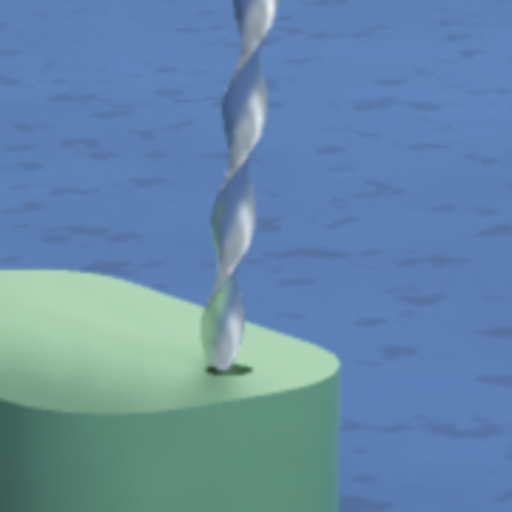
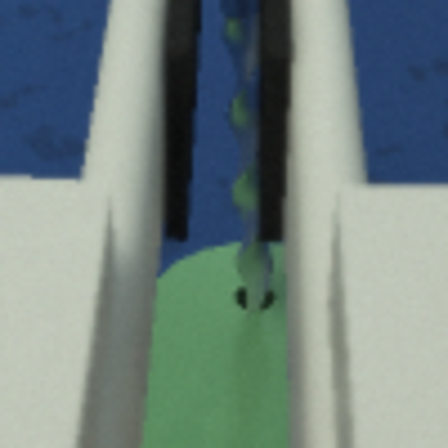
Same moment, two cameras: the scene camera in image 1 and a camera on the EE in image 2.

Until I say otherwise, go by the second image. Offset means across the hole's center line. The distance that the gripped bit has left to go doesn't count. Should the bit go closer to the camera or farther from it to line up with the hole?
Farther

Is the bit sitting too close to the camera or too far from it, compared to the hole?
Too close

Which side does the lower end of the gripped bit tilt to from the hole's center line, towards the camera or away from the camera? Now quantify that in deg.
towards, 4 deg

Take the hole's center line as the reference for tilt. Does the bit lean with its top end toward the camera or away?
away

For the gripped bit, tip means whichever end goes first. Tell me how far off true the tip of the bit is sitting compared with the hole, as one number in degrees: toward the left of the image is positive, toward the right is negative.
-4°

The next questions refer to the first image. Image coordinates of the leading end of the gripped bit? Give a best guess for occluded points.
(218, 364)

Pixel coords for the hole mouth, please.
(229, 370)

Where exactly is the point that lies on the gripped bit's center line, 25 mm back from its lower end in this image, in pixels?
(253, 22)

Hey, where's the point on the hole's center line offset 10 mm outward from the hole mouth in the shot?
(229, 234)

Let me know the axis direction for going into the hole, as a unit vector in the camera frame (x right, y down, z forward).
[0.04, 0.95, 0.31]

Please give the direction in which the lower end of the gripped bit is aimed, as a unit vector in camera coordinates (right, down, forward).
[-0.06, 0.94, 0.32]

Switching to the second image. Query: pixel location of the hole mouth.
(254, 297)

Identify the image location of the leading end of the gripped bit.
(255, 304)

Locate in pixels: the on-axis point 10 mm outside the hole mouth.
(258, 216)

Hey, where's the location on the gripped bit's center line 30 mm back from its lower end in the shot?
(241, 21)

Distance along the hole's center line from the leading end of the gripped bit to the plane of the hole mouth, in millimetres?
0.2 mm

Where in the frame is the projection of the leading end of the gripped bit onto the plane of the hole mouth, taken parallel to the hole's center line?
(255, 306)

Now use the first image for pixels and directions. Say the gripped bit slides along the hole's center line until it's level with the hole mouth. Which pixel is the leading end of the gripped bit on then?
(218, 367)

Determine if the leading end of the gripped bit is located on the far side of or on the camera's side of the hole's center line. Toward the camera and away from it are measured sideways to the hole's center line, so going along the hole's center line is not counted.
far side
